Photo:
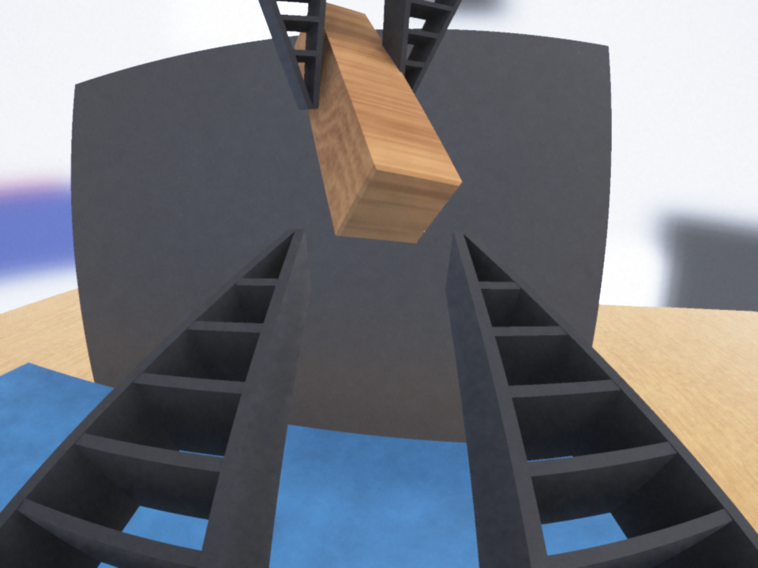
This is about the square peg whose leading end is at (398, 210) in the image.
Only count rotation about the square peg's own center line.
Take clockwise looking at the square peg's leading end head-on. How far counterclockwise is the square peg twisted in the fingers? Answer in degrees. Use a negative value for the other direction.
-9
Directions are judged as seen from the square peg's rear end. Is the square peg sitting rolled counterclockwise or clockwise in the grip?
counterclockwise
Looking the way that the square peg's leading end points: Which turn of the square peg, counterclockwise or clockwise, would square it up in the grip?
clockwise
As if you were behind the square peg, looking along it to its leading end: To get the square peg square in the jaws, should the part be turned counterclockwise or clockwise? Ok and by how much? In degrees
clockwise, 9 degrees
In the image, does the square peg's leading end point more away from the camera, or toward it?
toward
